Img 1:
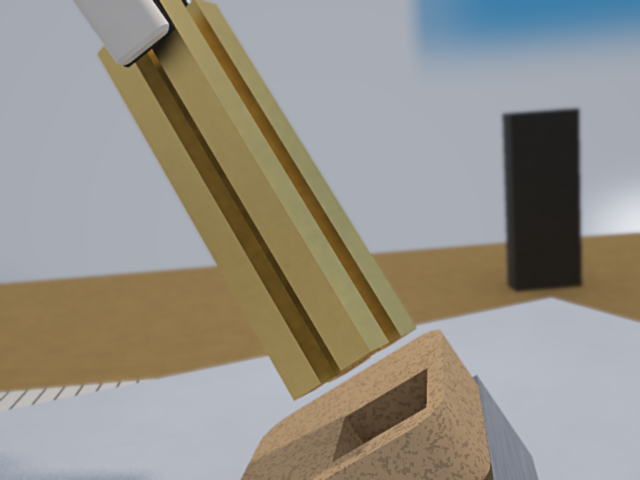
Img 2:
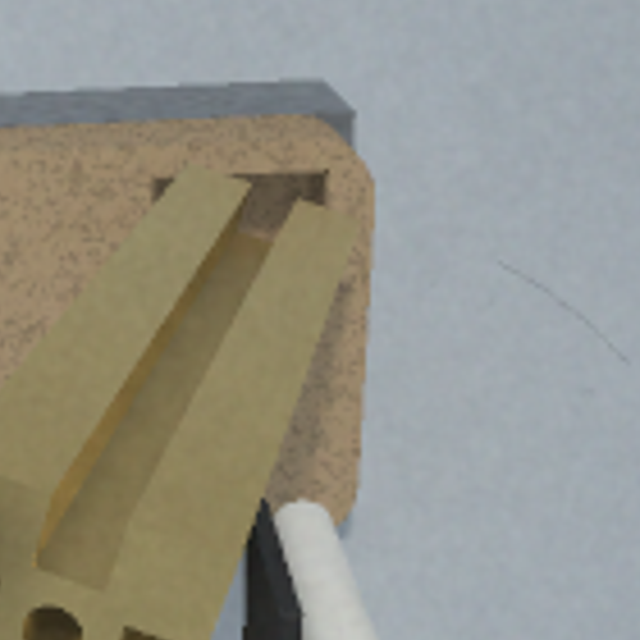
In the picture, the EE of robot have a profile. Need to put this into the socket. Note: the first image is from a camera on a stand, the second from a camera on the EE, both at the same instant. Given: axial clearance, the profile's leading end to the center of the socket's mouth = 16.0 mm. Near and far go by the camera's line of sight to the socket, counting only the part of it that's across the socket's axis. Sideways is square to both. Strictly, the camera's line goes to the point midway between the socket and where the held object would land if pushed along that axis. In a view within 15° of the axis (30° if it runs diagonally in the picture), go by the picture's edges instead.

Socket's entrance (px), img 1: (382, 412)
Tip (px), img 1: (357, 363)
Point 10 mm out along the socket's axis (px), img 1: (363, 384)
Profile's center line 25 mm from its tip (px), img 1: (313, 290)
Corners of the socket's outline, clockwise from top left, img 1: (344, 416), (427, 367), (426, 407), (331, 462)
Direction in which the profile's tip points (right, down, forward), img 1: [0.51, 0.84, -0.21]
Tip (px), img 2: (246, 275)
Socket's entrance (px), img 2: (238, 260)
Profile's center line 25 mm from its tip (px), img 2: (221, 321)
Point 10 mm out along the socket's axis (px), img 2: (245, 276)
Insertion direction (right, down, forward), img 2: [0.00, -0.47, 0.88]
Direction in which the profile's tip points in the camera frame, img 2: [0.27, -0.47, 0.84]
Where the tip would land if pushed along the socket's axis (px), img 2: (236, 250)
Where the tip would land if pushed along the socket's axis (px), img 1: (388, 408)

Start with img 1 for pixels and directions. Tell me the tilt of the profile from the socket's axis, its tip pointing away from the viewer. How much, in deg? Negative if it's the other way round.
-15

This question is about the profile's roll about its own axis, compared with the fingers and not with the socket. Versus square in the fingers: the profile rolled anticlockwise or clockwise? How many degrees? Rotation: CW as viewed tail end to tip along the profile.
Clockwise, 17°

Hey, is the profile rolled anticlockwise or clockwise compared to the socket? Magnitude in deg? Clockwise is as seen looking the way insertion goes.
Clockwise, 17°

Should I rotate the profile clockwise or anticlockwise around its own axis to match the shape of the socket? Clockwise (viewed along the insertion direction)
Anticlockwise

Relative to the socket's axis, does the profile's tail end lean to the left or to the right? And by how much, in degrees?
Right, 4°
